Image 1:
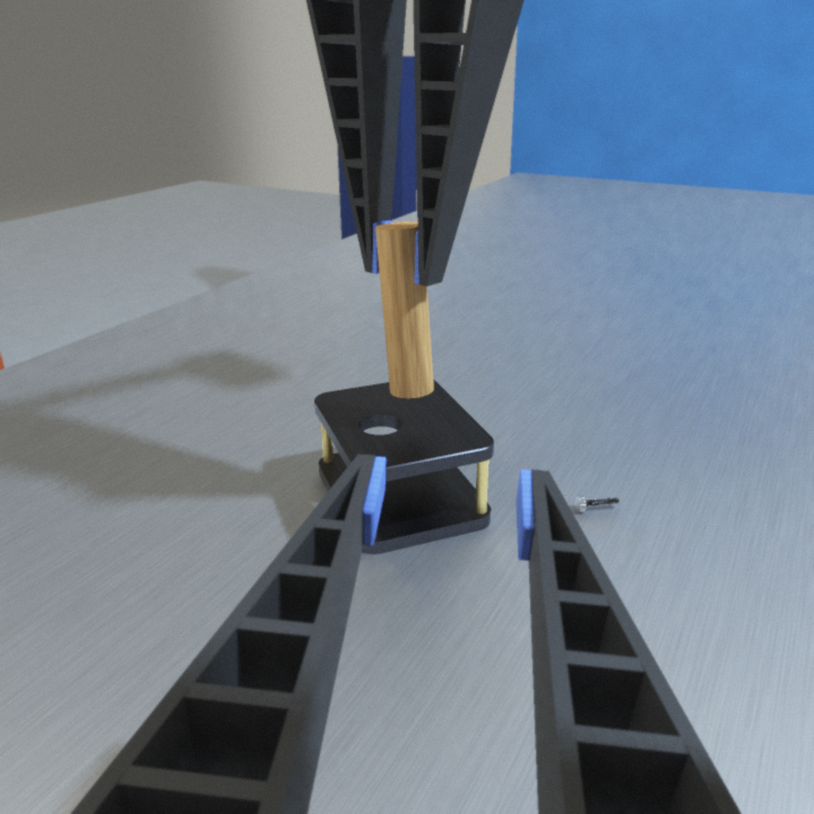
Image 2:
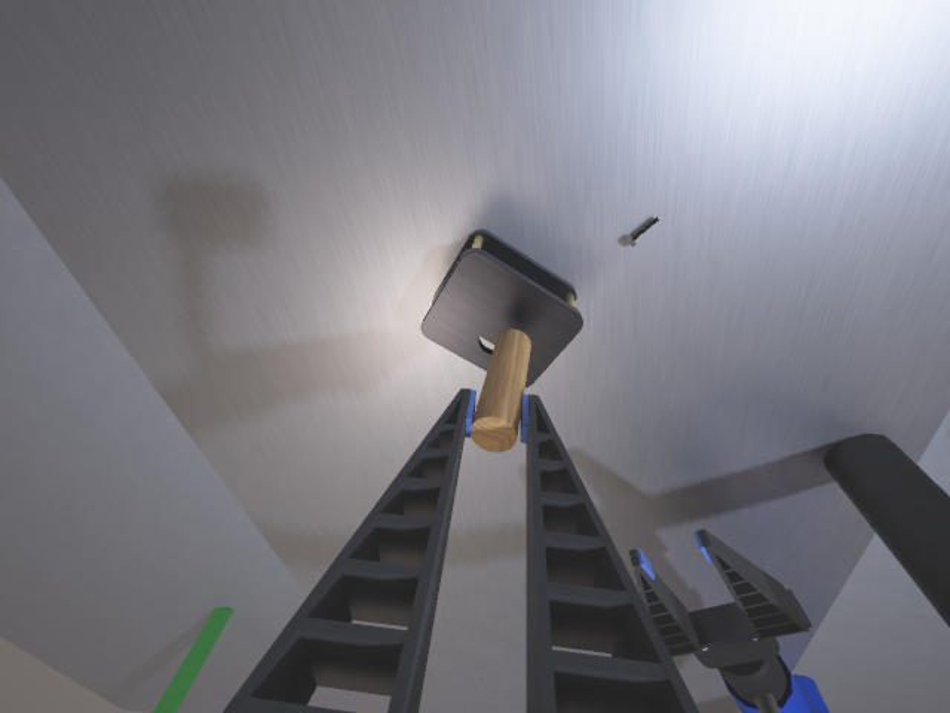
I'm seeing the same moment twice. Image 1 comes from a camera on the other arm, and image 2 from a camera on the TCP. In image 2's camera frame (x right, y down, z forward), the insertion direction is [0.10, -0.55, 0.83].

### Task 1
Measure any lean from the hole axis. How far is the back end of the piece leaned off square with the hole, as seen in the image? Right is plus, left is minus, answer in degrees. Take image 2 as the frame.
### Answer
-5°
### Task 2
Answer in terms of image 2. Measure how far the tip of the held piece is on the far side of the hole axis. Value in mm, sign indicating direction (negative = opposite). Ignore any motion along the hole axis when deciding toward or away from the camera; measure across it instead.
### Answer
-9.0
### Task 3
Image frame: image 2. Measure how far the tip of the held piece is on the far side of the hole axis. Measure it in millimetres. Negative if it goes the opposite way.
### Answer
-9.0
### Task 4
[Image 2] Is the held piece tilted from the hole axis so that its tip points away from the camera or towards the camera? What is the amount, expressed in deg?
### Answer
0°
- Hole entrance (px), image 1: [380, 424]
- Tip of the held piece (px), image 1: [411, 389]
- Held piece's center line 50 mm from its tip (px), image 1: [403, 274]
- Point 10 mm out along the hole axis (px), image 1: [379, 403]
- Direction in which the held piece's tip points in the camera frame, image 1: [0.07, 0.93, 0.37]
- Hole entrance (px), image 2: [494, 341]
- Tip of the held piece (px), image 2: [513, 344]
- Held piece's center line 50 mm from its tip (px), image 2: [500, 403]
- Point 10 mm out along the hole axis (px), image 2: [493, 350]
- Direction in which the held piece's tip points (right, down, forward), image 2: [0.19, -0.53, 0.82]
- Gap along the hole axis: 16.4 mm
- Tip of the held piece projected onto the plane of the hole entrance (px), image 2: [514, 329]
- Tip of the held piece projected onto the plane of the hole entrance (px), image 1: [412, 424]
